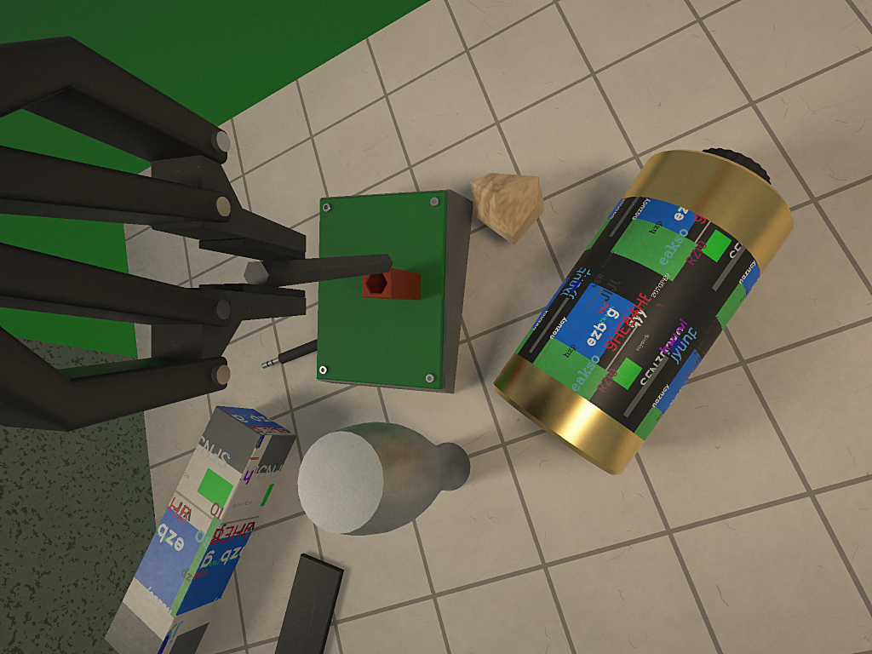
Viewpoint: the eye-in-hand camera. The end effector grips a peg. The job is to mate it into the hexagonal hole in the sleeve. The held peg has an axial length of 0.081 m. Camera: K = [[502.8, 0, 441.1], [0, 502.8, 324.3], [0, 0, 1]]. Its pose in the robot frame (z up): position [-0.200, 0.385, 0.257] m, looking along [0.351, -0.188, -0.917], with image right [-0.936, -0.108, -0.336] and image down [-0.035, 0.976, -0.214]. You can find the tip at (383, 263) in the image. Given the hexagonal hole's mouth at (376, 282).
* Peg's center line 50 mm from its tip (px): (317, 269)
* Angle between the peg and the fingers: 10 deg
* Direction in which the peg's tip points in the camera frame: [0.35, -0.16, 0.92]
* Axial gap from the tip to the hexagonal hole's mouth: 5 mm
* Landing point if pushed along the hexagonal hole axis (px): (388, 264)
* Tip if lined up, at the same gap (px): (371, 282)
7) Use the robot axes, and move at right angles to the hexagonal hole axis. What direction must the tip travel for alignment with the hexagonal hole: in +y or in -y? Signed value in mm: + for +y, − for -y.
8
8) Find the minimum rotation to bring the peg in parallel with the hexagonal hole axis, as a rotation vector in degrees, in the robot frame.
[8, 0, 0]
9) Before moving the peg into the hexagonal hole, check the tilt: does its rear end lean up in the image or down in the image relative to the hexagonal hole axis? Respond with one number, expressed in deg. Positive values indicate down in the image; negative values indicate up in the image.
8
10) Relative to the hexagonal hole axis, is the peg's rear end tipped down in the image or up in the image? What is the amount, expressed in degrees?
Down, 8 deg
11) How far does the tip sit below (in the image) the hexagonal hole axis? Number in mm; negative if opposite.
-9
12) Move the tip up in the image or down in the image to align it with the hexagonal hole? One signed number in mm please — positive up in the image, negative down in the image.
-9
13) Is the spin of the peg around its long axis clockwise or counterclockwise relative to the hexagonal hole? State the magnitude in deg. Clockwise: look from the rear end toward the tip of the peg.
Counterclockwise, 2 deg
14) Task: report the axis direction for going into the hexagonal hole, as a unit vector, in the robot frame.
[0.00, -0.23, -0.97]
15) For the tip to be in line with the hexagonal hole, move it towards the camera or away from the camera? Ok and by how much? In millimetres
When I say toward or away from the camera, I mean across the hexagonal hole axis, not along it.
Away, 5 mm
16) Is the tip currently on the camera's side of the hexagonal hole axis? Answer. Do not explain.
Yes
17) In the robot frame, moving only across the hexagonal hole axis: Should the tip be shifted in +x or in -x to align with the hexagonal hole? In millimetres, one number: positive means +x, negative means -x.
6
